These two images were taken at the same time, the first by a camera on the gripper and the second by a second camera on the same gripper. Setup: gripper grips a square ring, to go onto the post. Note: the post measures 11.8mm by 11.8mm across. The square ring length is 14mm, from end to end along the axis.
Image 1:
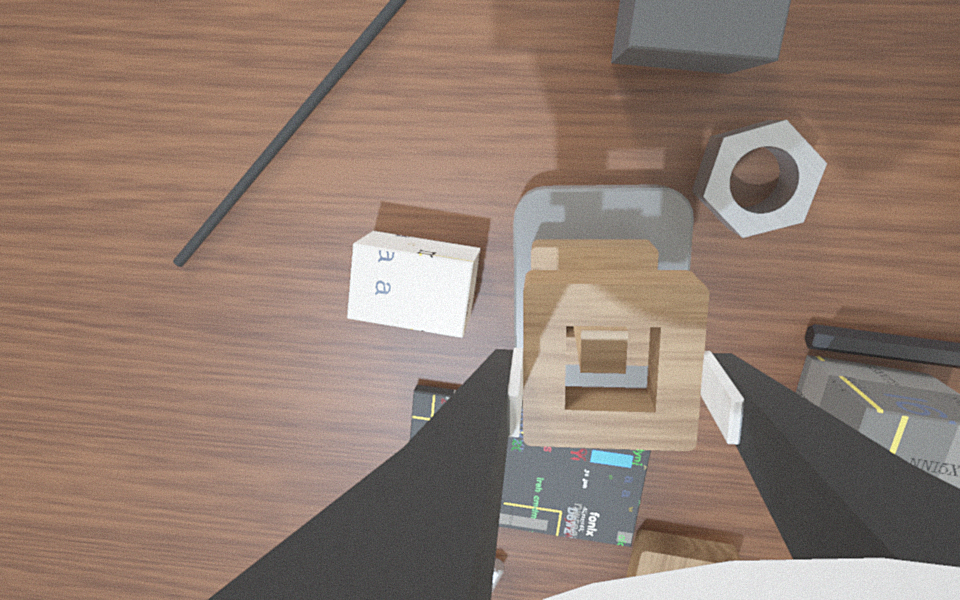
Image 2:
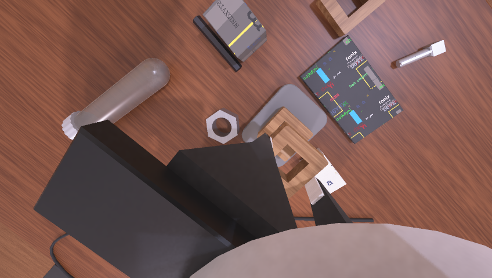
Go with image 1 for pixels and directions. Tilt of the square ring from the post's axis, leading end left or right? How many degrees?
0°
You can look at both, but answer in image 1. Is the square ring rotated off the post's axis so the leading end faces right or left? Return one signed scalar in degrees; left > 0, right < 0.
0
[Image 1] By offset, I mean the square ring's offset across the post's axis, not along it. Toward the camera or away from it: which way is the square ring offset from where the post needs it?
Toward
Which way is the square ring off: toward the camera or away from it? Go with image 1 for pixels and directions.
Toward the camera, 4.2 mm.
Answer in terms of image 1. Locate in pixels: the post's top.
(603, 352)
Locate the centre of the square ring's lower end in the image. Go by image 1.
(606, 348)
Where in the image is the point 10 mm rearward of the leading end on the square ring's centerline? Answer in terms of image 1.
(610, 363)
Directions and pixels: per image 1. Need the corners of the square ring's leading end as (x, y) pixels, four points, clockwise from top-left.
(525, 269), (695, 269), (683, 423), (525, 419)
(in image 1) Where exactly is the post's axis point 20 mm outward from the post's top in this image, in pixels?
(611, 383)
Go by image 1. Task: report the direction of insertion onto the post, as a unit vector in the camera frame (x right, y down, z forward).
[0.10, -0.28, 0.96]
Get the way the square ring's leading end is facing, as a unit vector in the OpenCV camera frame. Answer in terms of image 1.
[0.10, -0.28, 0.95]
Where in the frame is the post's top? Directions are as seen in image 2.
(288, 149)
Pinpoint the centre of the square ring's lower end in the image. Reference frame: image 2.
(285, 157)
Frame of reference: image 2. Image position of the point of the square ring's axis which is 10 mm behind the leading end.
(287, 162)
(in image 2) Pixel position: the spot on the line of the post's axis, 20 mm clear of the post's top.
(291, 158)
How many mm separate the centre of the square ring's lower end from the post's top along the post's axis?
8.4 mm
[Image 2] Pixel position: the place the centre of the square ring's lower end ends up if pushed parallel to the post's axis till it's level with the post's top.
(285, 153)
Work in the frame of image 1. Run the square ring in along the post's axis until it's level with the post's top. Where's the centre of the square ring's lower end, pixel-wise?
(602, 336)
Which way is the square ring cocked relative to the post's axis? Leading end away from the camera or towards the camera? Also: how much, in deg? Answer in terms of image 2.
0°
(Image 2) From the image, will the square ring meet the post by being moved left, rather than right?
No
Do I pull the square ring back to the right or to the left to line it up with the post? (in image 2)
right
